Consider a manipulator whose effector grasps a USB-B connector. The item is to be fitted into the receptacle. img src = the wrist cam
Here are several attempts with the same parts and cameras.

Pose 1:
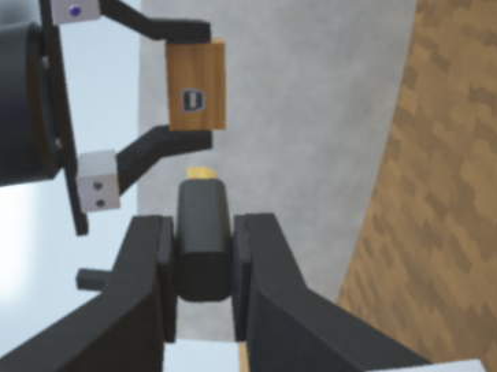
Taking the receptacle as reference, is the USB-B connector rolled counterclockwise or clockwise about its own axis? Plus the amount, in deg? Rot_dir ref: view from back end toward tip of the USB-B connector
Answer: 0°
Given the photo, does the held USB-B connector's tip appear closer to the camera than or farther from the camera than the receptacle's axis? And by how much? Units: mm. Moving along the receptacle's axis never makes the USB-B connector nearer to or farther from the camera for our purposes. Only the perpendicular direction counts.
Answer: 4.0 mm farther
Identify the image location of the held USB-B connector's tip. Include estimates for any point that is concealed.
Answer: (201,179)
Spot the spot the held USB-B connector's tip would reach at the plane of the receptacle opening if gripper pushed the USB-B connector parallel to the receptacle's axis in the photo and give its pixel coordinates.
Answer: (196,109)
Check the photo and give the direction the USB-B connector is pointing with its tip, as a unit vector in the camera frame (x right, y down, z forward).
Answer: [0.02, -0.59, 0.81]

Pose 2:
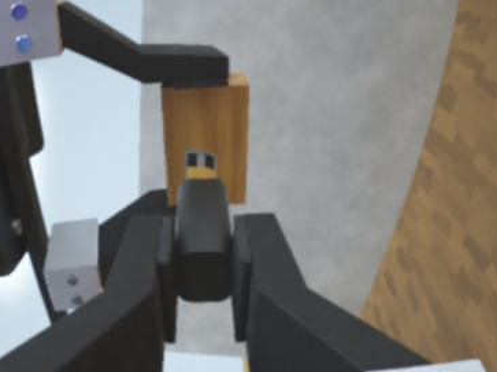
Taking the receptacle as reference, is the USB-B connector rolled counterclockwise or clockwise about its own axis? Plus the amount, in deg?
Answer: 0°
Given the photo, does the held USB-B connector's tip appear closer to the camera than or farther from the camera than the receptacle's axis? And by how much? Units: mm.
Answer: 0.0 mm
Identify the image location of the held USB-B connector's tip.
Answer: (201,179)
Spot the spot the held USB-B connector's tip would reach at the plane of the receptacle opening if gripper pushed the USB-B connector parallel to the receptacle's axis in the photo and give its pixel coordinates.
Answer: (201,166)
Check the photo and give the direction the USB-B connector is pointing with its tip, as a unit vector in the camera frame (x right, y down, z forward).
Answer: [0.02, -0.59, 0.81]

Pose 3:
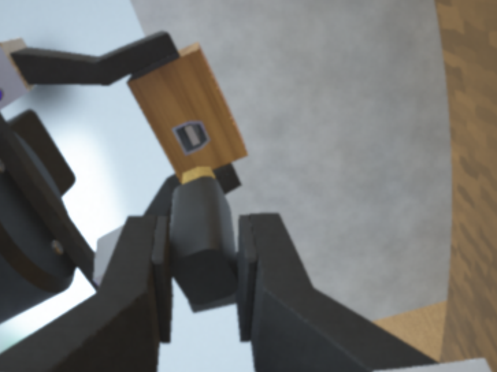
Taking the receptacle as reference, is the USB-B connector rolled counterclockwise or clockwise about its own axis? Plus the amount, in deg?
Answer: 0°
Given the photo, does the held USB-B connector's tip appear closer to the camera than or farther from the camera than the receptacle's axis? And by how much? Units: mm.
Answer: 5.2 mm farther
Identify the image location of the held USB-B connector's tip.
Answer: (201,179)
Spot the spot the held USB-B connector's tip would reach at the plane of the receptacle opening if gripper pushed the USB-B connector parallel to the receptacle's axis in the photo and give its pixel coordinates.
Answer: (200,151)
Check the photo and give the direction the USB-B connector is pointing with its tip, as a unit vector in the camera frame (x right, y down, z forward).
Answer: [0.02, -0.59, 0.81]

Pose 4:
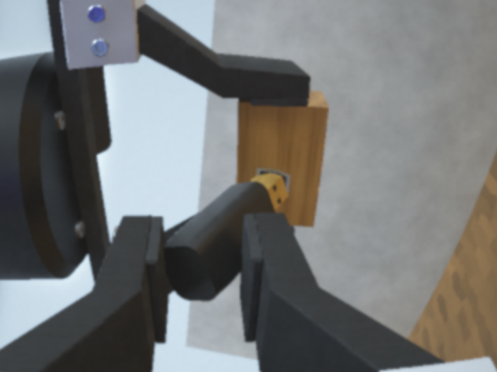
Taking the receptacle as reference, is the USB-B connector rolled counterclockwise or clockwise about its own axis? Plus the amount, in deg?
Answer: 24° counterclockwise
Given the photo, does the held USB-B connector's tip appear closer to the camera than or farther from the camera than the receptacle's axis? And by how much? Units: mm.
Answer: 3.4 mm closer
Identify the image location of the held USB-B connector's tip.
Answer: (273,187)
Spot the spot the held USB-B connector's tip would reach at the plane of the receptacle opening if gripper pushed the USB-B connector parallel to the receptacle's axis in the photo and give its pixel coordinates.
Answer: (273,174)
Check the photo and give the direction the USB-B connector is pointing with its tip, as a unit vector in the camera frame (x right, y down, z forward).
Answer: [0.56, -0.51, 0.65]

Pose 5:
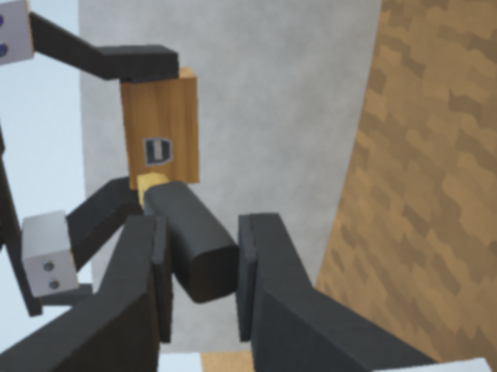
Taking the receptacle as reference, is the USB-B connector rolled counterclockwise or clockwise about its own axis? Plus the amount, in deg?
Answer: 0°
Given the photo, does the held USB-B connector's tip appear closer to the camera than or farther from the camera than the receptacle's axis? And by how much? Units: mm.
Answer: 1.5 mm closer
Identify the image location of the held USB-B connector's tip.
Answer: (151,186)
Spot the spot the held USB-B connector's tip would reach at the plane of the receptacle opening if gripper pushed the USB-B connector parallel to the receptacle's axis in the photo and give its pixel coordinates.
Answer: (145,149)
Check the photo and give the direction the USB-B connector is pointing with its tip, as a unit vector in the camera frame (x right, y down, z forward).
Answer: [-0.36, -0.53, 0.77]

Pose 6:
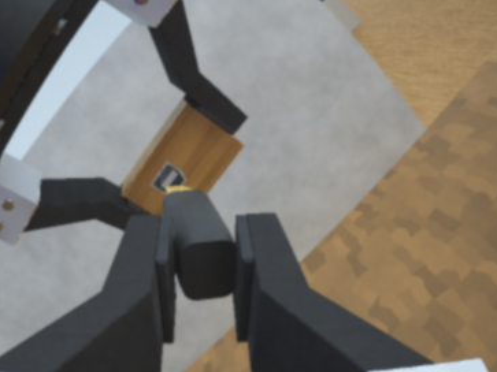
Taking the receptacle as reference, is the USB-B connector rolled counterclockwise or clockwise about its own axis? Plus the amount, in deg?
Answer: 39° counterclockwise
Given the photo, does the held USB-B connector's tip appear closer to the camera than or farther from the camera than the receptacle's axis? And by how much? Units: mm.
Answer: 1.4 mm closer
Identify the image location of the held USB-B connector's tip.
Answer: (179,199)
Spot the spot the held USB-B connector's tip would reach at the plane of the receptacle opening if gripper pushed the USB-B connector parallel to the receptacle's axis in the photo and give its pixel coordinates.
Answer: (172,175)
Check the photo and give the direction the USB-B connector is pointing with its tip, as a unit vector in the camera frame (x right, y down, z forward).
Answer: [-0.14, -0.44, 0.89]

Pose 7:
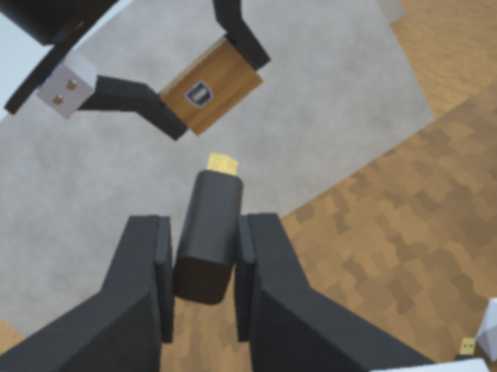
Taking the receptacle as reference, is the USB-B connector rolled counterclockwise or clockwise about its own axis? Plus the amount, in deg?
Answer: 38° counterclockwise
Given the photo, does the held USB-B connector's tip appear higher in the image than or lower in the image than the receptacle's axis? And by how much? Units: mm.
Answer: 3.0 mm lower
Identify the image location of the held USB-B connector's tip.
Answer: (221,167)
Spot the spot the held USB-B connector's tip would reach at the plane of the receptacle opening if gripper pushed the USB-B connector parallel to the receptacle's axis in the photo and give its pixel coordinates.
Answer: (204,102)
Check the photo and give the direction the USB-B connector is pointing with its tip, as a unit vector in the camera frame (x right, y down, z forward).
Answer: [0.17, -0.68, 0.71]

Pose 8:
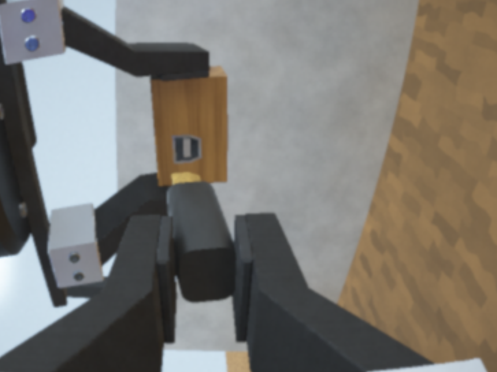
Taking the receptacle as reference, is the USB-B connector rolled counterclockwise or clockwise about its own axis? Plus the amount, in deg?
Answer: 0°
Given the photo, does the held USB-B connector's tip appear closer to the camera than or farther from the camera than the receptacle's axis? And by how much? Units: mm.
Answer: 0.2 mm closer
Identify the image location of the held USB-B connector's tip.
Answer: (186,185)
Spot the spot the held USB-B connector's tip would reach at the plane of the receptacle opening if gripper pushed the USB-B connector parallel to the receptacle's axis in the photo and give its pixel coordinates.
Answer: (181,149)
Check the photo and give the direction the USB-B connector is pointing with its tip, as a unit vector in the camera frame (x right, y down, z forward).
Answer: [-0.10, -0.55, 0.83]
